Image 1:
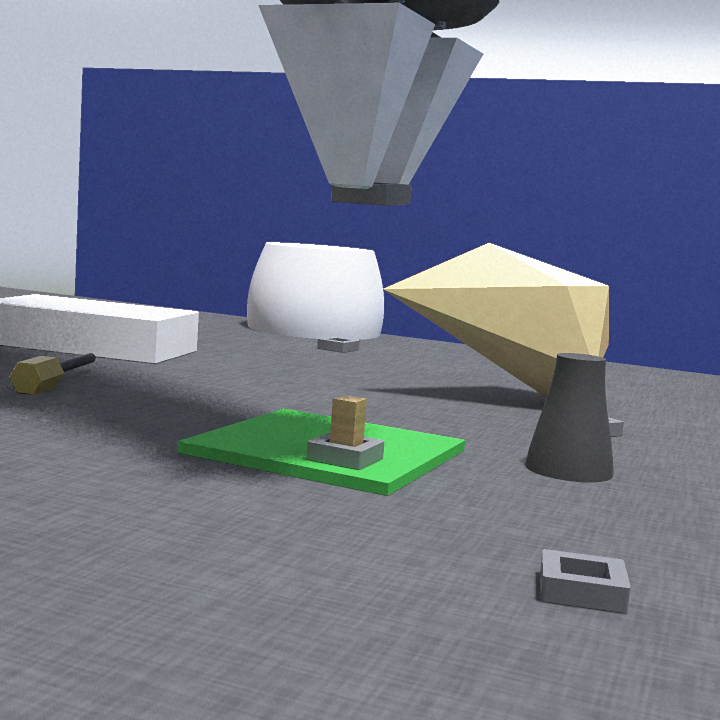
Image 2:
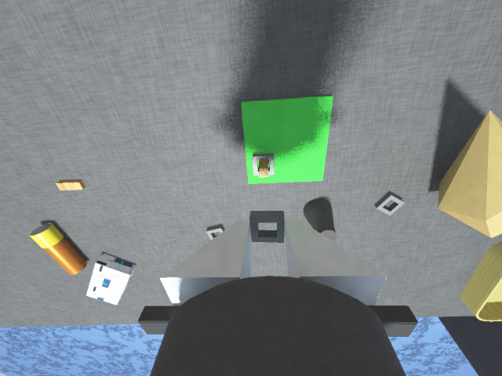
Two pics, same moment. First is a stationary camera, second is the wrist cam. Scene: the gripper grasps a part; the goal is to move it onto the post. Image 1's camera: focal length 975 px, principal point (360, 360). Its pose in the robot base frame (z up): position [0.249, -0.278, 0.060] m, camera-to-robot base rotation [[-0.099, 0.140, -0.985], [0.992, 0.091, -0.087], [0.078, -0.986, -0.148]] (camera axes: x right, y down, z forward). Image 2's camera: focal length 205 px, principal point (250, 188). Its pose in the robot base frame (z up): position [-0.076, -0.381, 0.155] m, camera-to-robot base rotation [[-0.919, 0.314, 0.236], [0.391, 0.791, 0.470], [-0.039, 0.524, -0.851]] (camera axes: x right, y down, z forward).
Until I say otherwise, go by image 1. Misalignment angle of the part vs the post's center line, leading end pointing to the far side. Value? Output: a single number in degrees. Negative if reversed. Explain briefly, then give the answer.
If it were straight, the part would be seen about 91° from end-on
It's seen about 87° from end-on
Its rear end leans 91 - 87 = 4° to the near side, so its leading end points to the far side
Answer: 4

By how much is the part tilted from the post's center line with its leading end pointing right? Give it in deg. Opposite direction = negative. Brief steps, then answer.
Leading end at (371, 203)
10 mm back along its center line: (372, 169)
If it were straight, that would be at (373, 169)
The difference has a component of 1.0 px left
At about 3.3 px/mm, that's 1.0 / 3.3 = 0.3 mm
Its rear end leans asin(0.3 / 10) = 2° that way, so its leading end points right
Answer: 2
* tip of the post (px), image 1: (349, 398)
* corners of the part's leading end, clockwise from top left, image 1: (329, 201), (356, 200), (411, 204), (387, 205)
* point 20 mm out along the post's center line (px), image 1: (354, 335)
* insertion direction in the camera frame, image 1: [-0.08, 0.99, 0.15]
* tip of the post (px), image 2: (263, 172)
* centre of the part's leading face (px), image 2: (267, 223)
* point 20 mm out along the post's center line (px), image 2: (264, 185)
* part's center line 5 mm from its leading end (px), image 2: (267, 229)
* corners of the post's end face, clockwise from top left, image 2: (258, 168), (268, 168), (268, 177), (259, 177)
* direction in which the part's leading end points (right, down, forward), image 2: [0.11, -0.52, 0.85]
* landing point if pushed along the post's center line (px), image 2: (265, 174)
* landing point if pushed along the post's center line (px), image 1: (355, 398)
